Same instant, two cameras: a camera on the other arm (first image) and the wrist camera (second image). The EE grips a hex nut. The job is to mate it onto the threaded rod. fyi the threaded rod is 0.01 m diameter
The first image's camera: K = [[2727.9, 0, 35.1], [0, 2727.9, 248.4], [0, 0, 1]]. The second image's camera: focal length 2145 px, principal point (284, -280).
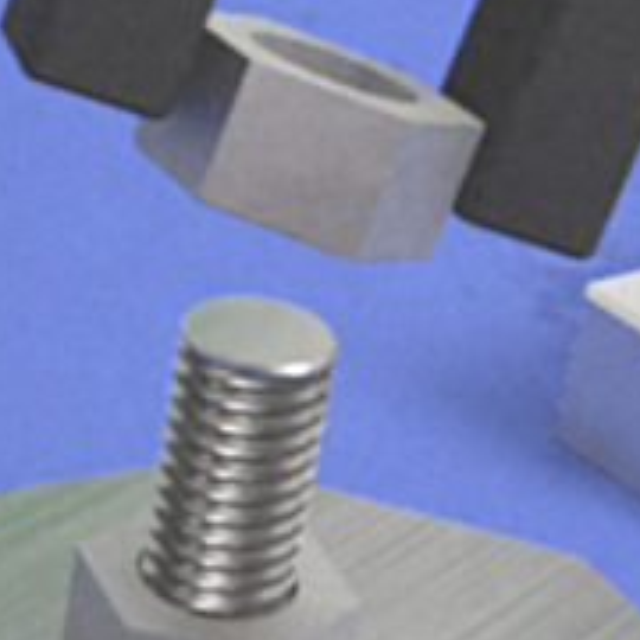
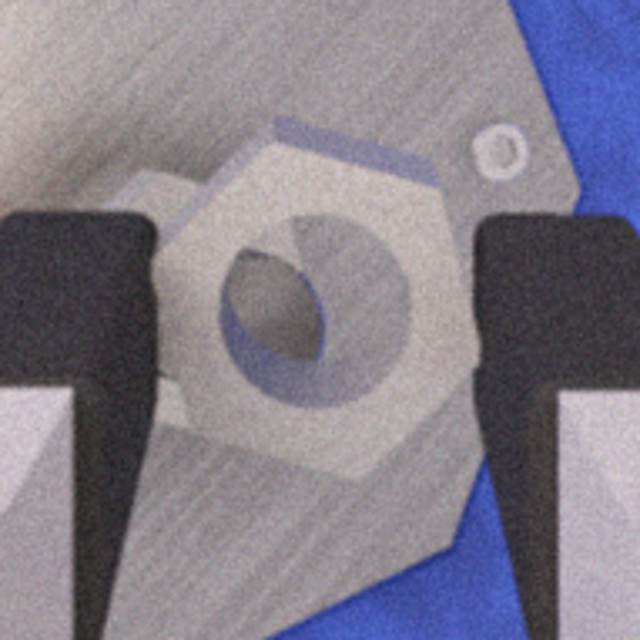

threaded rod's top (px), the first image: (260, 330)
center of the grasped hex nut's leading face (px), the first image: (279, 203)
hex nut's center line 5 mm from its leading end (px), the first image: (311, 123)
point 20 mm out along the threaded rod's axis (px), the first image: (312, 26)
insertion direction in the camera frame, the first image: [-0.12, 0.89, 0.44]
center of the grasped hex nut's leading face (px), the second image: (315, 271)
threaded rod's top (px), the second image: (251, 333)
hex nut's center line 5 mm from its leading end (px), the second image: (315, 294)
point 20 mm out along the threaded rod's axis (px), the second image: (337, 376)
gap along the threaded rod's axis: 10.8 mm
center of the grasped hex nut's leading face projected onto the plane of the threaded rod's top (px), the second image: (271, 256)
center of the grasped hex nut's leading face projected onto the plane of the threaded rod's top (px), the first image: (250, 365)
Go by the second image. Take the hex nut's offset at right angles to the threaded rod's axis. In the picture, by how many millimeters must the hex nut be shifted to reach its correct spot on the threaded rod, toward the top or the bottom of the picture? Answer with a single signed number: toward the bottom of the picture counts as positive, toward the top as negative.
+4.6 mm
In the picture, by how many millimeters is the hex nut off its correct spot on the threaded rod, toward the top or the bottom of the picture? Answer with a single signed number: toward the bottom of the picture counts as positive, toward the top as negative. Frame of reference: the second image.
-4.6 mm
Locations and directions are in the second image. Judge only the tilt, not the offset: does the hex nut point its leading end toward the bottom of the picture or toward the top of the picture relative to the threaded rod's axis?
up
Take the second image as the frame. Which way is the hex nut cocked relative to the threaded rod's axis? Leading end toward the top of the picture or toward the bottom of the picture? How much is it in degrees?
up, 9 degrees
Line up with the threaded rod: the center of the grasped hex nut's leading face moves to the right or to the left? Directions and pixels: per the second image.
left
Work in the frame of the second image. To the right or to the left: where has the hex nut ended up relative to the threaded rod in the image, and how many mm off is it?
To the right, 1.3 mm
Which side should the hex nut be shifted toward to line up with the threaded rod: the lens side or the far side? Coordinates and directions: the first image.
the far side
